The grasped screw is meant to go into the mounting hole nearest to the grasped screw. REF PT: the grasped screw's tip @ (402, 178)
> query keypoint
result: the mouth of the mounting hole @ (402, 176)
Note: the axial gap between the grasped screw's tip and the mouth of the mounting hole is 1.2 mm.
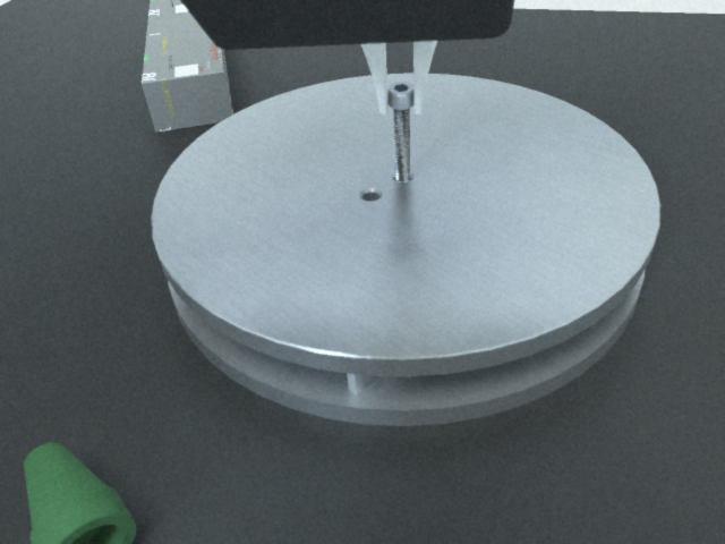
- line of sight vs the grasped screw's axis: 51°
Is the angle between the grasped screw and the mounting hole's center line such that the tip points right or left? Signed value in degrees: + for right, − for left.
0
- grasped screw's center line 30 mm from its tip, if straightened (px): (401, 90)
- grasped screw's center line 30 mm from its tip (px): (401, 95)
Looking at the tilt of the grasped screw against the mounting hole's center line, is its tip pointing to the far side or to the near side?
far side
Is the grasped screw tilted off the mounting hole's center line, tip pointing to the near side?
no
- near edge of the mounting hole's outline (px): (403, 180)
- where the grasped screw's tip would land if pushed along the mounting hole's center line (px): (402, 181)
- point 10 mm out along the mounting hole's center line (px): (402, 148)
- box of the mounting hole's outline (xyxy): [394, 171, 411, 180]
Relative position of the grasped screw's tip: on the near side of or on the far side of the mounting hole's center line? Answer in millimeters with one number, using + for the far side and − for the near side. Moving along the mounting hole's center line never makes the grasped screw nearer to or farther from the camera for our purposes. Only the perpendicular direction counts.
-3.5
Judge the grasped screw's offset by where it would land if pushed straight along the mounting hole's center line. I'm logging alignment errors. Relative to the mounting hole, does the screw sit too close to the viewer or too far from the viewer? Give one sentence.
It sits too close to the viewer.
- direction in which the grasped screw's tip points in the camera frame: [0.06, 0.68, 0.73]
